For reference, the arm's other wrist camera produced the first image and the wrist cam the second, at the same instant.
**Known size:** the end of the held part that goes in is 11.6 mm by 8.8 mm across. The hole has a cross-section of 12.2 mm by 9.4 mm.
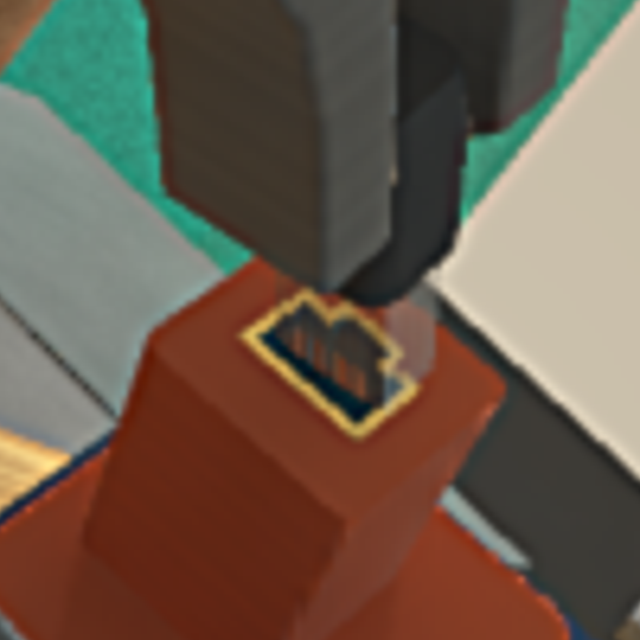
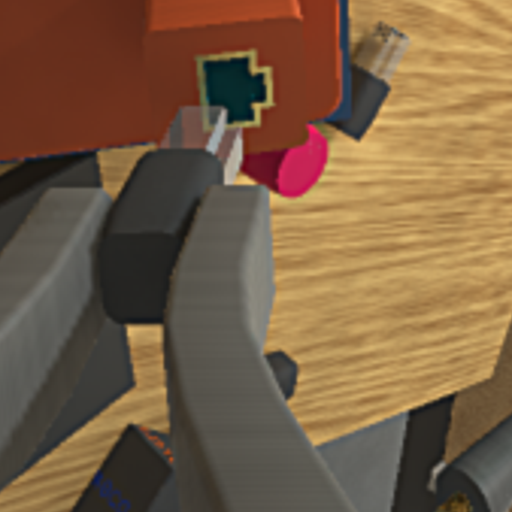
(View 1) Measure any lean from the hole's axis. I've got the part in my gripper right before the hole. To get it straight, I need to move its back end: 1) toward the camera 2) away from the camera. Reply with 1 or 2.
2
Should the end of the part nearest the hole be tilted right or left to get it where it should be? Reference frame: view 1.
left
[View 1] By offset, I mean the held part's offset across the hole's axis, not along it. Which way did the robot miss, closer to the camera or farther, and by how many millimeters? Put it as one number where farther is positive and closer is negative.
-5 mm
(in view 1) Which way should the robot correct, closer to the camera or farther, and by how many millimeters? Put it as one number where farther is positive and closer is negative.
+5 mm
